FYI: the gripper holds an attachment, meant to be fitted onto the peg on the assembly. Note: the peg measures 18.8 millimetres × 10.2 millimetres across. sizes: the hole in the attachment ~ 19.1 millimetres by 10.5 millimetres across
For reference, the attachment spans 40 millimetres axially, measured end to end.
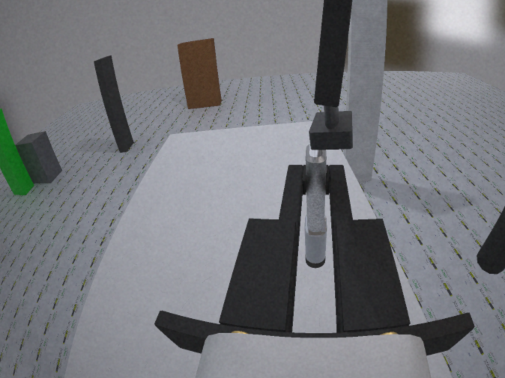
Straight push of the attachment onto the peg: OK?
No. Tilt the attachment's back end 6° right and 5° towards the camera, pivoting on its leading end. Roll it 7° counterclockwise, as seen from its back end. Move the attachment 8 mm left and 1 mm towards the camera. Then push it straight on.
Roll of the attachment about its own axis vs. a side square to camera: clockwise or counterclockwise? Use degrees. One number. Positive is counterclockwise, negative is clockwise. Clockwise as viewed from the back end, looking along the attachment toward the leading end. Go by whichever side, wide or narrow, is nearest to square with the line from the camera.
-6
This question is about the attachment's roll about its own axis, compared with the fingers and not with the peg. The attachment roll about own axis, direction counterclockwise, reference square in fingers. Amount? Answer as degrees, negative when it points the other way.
0
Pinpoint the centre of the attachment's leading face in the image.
x=333, y=137
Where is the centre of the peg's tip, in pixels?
x=315, y=149
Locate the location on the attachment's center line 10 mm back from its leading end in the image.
x=332, y=117
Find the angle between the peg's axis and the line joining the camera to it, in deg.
58
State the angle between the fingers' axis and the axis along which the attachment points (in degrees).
12
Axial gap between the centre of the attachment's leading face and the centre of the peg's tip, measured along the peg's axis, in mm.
7 mm
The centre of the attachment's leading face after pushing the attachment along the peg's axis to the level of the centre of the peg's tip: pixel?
x=333, y=148
